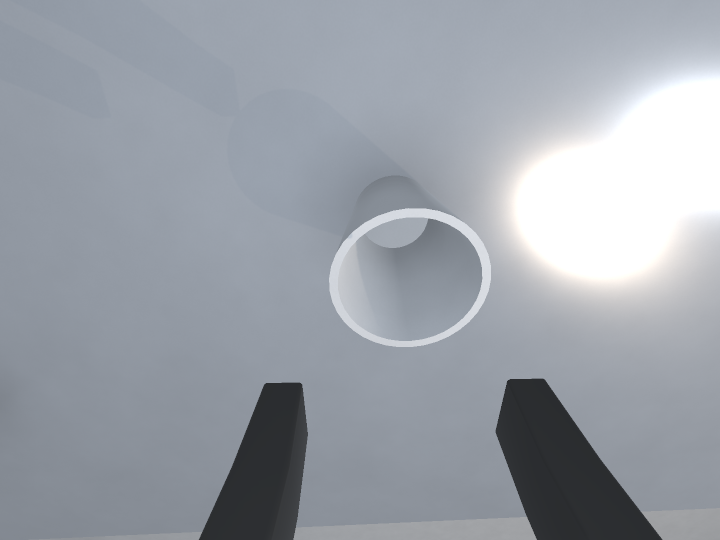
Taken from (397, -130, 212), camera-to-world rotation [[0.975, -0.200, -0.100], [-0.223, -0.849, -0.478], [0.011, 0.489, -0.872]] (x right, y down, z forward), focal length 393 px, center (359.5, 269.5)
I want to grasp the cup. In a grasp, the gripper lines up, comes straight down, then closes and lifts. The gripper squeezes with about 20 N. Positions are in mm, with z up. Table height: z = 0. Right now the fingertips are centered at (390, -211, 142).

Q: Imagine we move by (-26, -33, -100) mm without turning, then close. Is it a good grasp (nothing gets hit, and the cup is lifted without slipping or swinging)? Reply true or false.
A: false

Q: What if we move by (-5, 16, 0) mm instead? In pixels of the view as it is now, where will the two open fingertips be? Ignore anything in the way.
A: (267, 369) and (477, 365)

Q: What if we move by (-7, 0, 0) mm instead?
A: (278, 415) and (472, 412)

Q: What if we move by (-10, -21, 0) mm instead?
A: (292, 466) and (469, 463)

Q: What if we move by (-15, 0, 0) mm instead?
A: (250, 420) and (443, 417)

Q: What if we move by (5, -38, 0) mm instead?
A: (358, 493) and (524, 490)

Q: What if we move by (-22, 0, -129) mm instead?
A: (293, 228) and (384, 226)

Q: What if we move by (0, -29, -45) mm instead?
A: (339, 369) and (467, 367)
